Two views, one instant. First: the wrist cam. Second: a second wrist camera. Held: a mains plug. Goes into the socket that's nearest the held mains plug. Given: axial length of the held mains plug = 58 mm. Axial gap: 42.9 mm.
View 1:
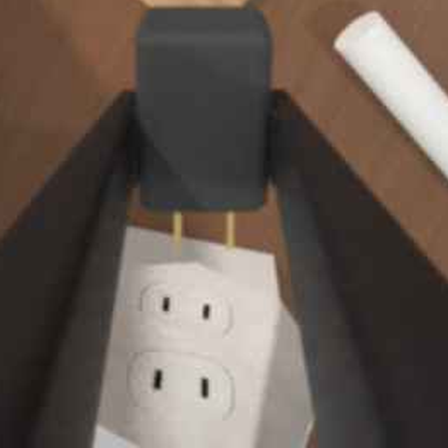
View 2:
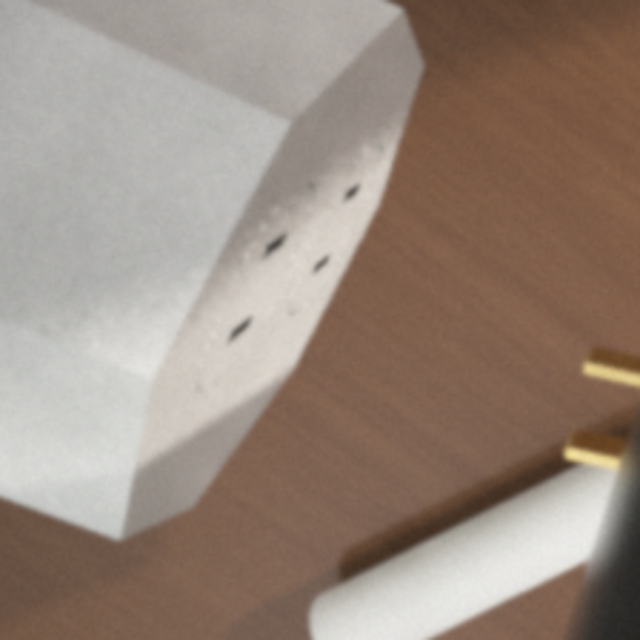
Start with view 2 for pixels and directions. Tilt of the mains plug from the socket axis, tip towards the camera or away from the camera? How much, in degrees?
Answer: 8 deg away
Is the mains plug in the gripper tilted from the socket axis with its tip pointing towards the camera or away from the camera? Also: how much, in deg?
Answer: 8 deg away
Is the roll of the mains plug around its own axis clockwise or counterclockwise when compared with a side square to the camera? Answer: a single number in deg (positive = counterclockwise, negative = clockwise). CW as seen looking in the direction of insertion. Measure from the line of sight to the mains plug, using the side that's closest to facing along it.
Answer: +25
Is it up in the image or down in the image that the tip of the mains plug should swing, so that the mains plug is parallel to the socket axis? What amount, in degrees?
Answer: 11 deg up
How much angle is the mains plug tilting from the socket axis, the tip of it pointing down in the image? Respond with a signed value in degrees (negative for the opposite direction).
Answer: +11
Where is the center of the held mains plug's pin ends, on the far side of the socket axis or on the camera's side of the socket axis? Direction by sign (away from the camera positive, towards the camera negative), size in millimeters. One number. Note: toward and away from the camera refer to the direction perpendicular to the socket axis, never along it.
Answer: -3
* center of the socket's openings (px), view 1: (181, 383)
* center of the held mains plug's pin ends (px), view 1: (203, 244)
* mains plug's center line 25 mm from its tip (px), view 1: (203, 153)
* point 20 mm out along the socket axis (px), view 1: (198, 320)
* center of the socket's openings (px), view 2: (257, 287)
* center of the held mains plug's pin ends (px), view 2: (577, 400)
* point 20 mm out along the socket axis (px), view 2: (406, 351)
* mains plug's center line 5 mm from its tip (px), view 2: (613, 409)
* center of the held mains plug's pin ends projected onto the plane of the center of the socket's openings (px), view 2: (264, 264)
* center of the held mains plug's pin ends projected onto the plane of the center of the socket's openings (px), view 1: (167, 384)
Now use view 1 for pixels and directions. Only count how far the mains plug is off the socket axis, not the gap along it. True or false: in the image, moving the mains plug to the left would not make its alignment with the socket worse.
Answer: False
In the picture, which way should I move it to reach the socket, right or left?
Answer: right
